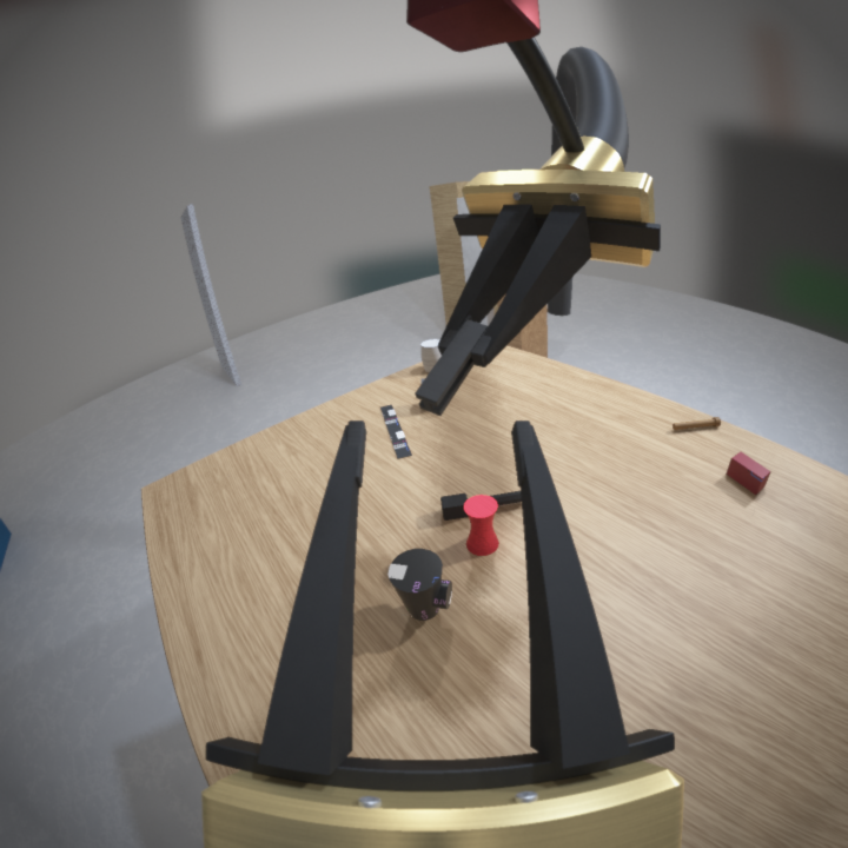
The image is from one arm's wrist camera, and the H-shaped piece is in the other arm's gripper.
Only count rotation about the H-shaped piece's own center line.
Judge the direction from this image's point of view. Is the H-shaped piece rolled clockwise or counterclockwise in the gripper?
clockwise

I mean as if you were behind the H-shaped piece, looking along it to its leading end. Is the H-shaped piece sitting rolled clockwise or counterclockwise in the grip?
counterclockwise
